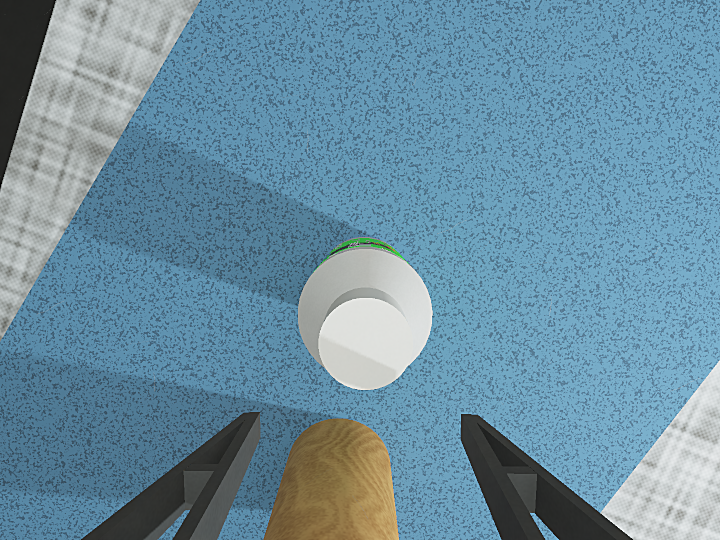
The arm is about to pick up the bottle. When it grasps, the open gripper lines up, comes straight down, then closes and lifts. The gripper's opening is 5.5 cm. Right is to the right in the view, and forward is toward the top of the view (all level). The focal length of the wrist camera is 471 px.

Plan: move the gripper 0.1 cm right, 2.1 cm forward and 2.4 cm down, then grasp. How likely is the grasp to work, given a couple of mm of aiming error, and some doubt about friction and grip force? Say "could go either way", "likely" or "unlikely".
likely

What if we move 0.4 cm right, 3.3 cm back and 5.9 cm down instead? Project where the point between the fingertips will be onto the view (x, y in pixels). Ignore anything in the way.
(371, 437)

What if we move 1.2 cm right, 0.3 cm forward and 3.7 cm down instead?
(394, 371)

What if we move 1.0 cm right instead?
(395, 425)

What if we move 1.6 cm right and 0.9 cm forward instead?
(418, 393)
